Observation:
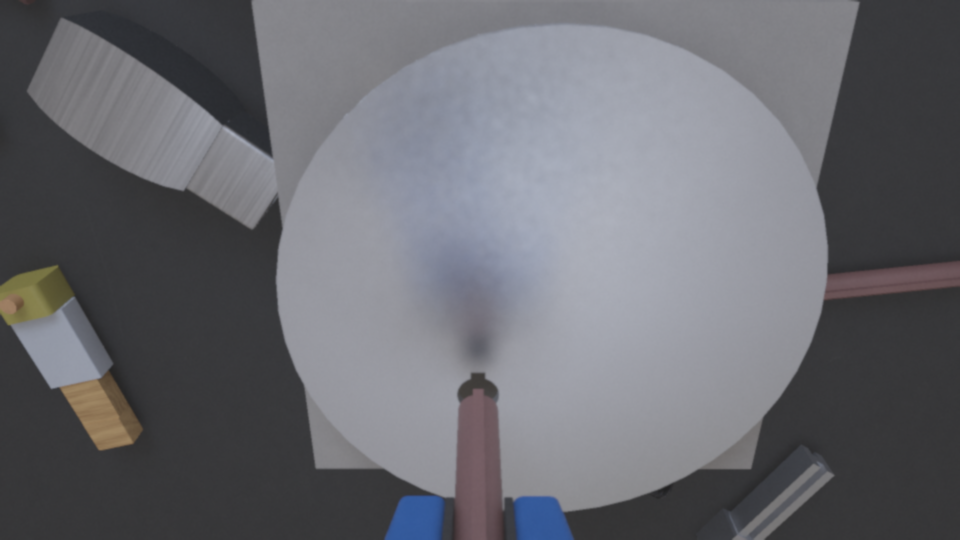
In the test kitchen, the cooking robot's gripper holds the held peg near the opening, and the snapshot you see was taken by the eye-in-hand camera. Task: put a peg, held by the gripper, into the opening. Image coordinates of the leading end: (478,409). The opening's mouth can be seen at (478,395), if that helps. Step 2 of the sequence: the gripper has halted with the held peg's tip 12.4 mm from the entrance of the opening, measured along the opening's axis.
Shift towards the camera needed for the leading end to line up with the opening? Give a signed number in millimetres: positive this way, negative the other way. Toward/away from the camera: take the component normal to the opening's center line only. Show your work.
Leading end at (478,409), opening at (478,395)
Gap along the axis ≈ 12.4 mm
Pushed straight in, it lands at (478,378)
Its miss has a component of 17.1 px nearer to the camera
Scale that way ≈ 3.33 px/mm
Offset = 17.1 / 3.33 = 5.1 mm
Answer: -5.1
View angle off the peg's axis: 38 deg
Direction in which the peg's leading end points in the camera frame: [-0.01, -0.44, 0.90]
